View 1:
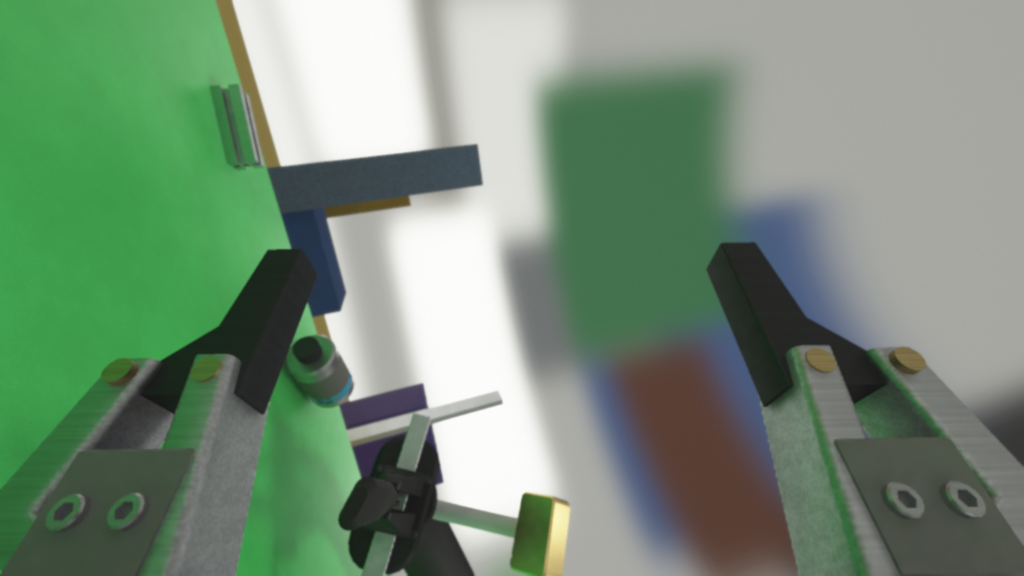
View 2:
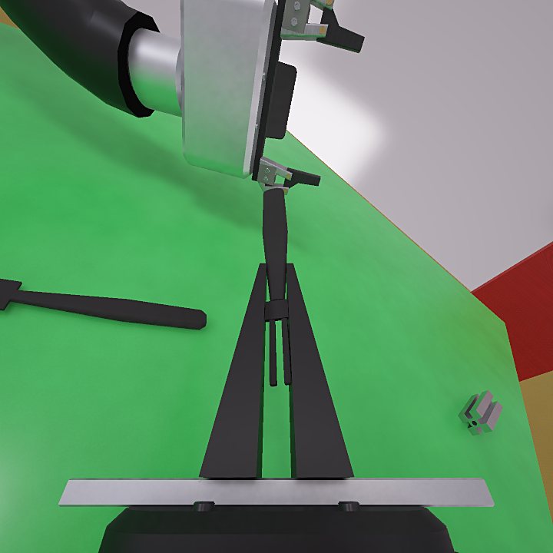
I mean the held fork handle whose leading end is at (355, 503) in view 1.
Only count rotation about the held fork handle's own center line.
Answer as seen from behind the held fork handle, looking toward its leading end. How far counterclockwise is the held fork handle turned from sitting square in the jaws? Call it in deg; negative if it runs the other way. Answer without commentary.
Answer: 10
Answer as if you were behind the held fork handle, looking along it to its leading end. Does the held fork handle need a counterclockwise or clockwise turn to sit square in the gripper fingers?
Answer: Clockwise
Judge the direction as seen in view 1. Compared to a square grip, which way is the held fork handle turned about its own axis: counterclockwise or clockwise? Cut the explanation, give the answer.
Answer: Clockwise
